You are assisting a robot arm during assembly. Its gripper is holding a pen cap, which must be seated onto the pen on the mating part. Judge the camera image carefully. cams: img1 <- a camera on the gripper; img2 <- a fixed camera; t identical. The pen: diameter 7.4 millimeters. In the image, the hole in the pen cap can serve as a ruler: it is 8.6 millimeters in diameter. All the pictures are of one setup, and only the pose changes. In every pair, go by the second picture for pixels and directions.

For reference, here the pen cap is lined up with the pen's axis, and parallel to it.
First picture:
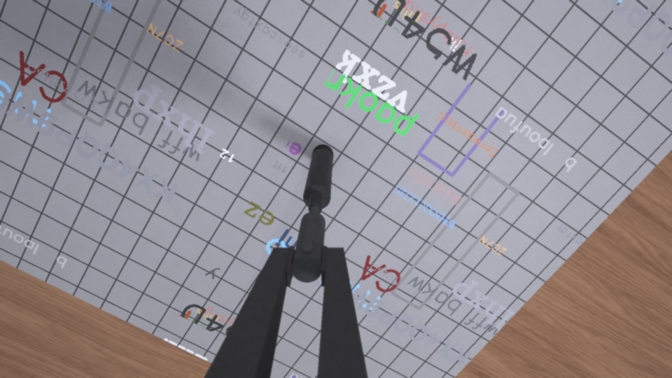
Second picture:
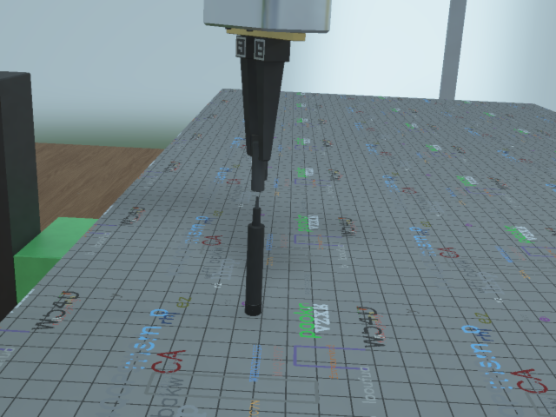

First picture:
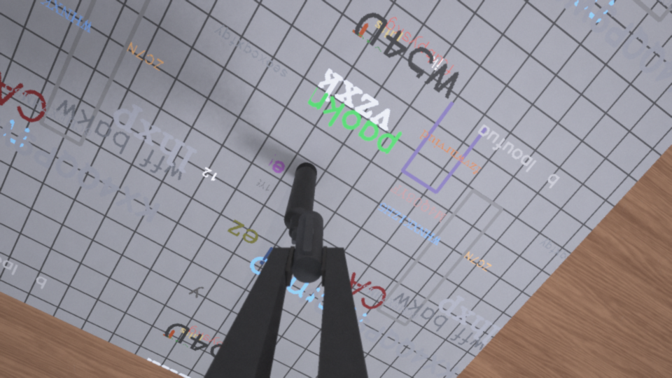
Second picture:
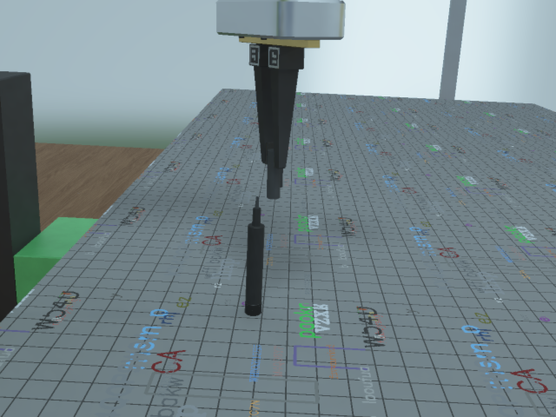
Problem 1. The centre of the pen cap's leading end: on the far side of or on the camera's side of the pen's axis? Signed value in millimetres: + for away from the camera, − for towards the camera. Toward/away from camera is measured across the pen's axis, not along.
-1.5
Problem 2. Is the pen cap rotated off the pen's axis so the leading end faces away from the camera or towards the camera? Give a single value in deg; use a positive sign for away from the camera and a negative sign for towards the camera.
1

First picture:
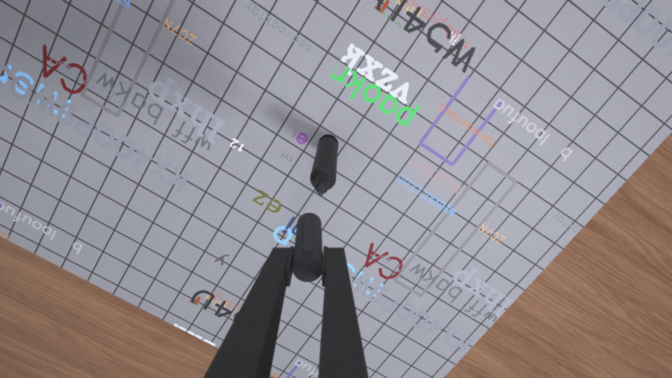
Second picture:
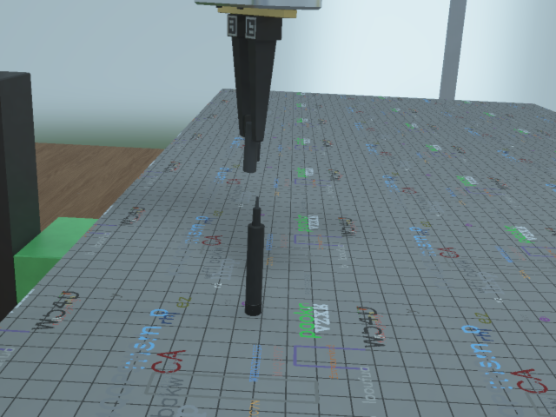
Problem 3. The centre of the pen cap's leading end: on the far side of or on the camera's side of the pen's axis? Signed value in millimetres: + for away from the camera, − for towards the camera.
0.4
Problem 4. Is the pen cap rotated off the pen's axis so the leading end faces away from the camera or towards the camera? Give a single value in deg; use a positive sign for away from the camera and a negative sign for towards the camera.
3

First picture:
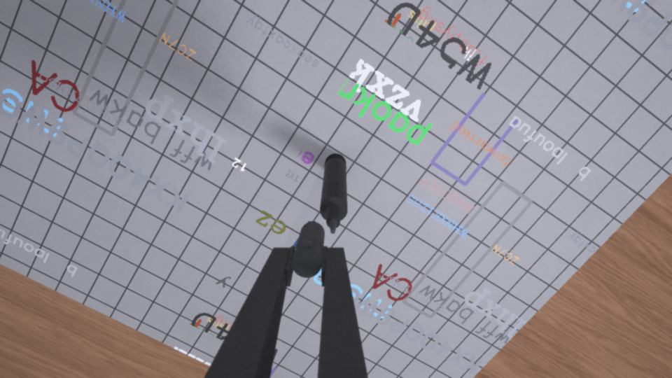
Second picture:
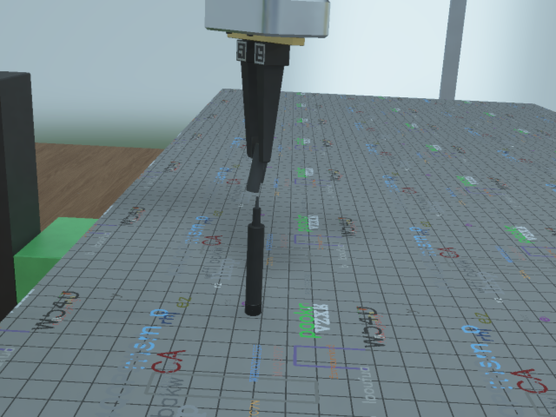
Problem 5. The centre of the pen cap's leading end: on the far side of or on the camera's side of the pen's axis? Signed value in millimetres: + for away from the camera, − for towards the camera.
8.1
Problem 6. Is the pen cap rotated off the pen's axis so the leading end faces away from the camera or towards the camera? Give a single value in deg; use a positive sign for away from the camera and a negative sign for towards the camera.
-5

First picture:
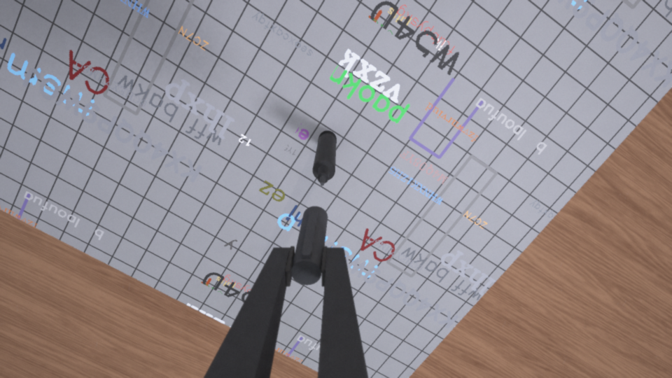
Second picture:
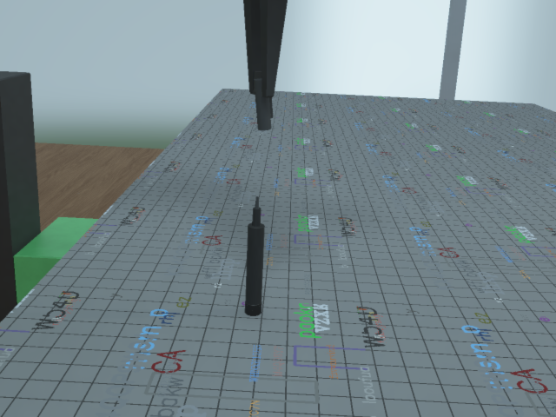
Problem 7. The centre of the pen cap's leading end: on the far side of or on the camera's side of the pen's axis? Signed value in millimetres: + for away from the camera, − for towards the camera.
3.1
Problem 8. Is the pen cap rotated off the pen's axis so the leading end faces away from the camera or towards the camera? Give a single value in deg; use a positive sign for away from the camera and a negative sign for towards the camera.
2
